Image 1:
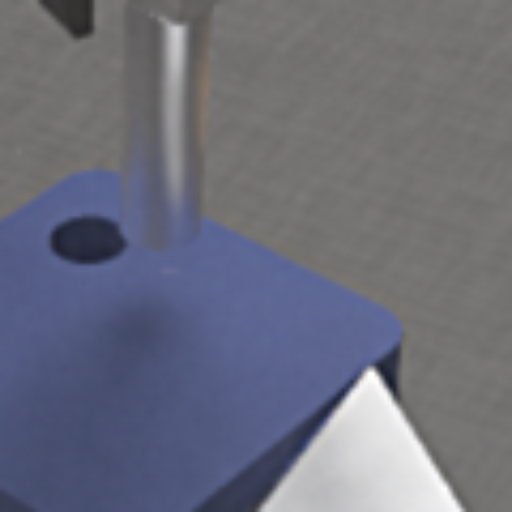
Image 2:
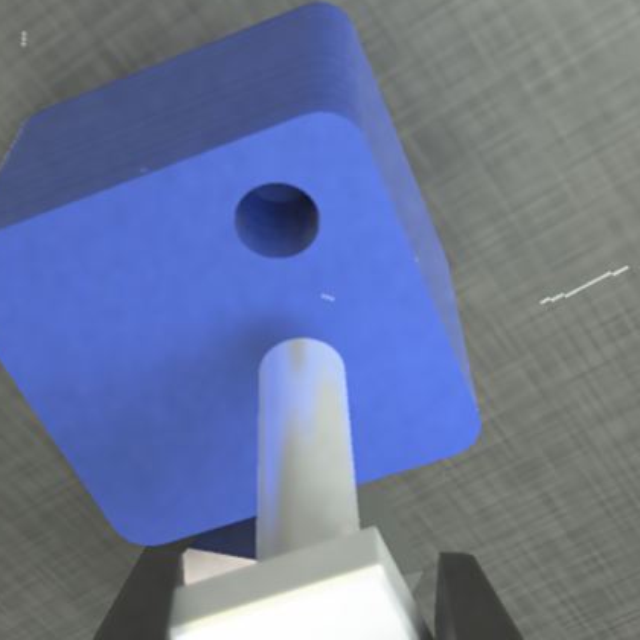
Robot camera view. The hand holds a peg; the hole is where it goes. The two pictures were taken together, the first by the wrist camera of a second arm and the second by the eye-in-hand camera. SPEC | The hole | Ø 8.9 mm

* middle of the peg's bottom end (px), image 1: (160, 225)
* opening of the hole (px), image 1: (88, 239)
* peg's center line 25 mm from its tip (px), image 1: (167, 24)
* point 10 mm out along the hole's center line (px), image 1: (86, 166)
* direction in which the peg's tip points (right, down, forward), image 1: [-0.01, 0.79, 0.61]
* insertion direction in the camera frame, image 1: [0.02, 0.79, 0.61]
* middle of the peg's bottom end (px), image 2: (301, 373)
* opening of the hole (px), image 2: (277, 221)
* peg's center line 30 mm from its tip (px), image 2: (311, 605)
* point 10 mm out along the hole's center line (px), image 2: (274, 271)
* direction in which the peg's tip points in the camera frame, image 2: [-0.03, -0.53, 0.85]
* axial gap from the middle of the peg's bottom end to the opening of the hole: 9.4 mm
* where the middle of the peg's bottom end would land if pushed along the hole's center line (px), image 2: (302, 321)
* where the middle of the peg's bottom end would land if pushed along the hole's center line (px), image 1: (160, 295)
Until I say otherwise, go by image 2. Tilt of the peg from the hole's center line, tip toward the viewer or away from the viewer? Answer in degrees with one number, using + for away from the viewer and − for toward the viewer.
-1
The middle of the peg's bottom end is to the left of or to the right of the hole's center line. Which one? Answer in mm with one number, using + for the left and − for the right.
-3.0
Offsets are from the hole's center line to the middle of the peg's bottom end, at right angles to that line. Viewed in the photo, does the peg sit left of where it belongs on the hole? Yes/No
No
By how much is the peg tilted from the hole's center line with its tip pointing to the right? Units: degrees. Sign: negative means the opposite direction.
-2
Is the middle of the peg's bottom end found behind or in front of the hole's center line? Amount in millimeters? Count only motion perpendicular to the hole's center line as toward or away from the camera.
behind, 12.3 mm
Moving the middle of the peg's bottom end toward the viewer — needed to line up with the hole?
yes
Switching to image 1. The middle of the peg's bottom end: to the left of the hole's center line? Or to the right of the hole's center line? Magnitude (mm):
right, 7.7 mm
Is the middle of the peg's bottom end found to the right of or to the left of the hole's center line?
right
